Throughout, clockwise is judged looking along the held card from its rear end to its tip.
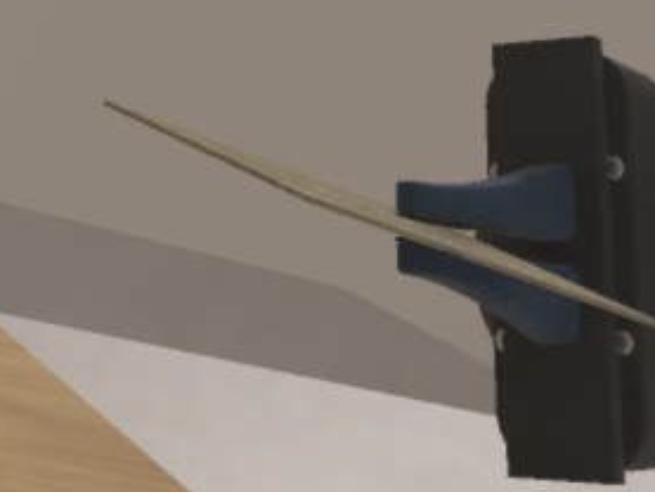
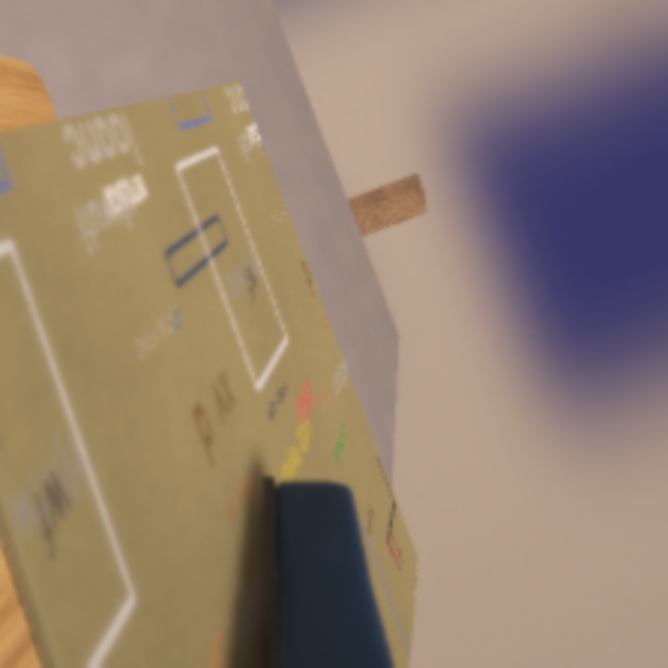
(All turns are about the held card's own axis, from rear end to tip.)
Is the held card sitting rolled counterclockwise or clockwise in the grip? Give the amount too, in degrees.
counterclockwise, 21 degrees
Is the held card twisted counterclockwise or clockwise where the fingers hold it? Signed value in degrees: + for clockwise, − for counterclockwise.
-21
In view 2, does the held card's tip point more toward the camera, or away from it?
away
